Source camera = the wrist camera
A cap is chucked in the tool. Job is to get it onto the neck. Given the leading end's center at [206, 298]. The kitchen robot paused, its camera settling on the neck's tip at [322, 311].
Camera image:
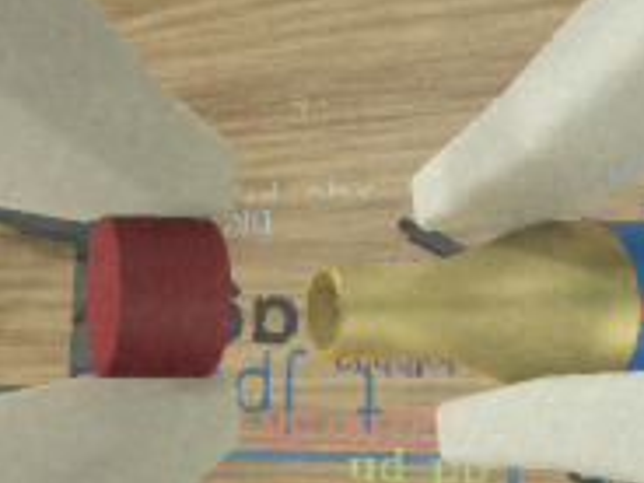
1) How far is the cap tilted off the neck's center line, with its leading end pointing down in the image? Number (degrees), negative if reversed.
2

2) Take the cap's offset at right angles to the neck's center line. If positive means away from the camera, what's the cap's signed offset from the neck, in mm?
-13.9 mm

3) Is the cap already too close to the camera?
Yes
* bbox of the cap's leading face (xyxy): [183, 219, 232, 378]
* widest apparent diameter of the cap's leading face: 159 px
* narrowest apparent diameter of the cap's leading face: 49 px
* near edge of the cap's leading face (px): [232, 297]
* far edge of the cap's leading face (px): [183, 299]
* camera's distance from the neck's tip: 15.0 cm
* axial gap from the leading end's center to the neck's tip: 21.0 mm
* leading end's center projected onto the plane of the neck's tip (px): [365, 297]
